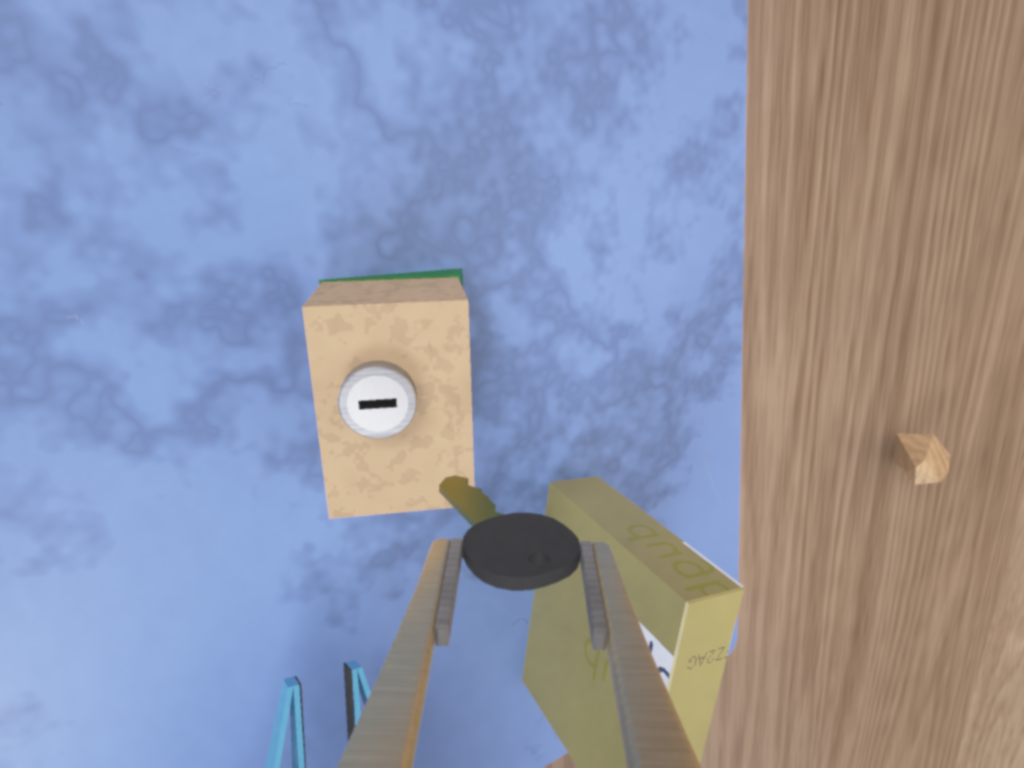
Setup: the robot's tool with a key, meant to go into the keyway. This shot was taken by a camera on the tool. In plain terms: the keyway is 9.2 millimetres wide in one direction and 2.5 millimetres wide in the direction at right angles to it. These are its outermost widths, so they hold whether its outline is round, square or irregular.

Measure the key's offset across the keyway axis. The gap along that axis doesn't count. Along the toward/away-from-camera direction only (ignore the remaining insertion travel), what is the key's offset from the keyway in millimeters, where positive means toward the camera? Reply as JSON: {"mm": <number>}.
{"mm": -16.5}
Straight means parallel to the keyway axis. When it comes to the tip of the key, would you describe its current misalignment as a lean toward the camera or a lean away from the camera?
Away
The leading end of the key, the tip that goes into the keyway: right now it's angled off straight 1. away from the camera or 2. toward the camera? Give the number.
1
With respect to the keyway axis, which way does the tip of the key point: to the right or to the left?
left
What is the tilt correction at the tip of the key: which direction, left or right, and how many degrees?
Right, 20°
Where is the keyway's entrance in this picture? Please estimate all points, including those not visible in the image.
[377, 403]
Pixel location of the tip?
[450, 479]
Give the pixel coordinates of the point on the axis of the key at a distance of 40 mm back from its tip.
[537, 563]
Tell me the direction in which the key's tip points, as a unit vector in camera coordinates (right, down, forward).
[-0.49, -0.26, 0.83]
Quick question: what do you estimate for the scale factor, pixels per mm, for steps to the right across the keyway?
4.2
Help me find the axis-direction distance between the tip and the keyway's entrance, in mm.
9.4 mm
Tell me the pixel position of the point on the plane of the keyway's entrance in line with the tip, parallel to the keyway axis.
[448, 462]
